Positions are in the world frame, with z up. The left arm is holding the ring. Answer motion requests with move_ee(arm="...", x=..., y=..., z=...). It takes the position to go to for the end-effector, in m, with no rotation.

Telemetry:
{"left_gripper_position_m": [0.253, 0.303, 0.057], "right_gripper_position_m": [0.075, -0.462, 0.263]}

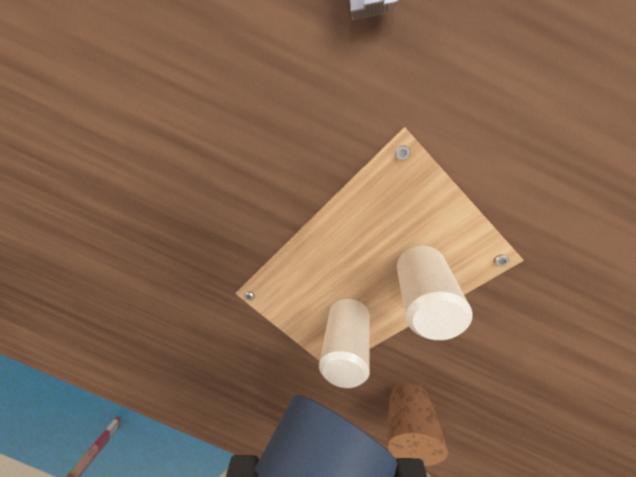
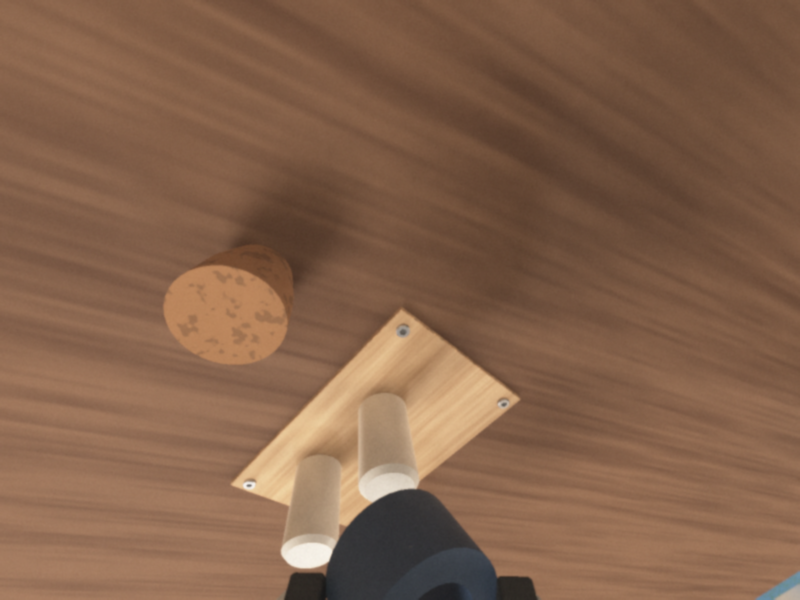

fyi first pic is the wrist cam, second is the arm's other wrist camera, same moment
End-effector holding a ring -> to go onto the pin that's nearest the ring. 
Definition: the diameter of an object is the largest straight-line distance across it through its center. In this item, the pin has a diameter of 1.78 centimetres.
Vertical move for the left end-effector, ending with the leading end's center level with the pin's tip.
move_ee(arm="left", x=0.253, y=0.303, z=0.041)
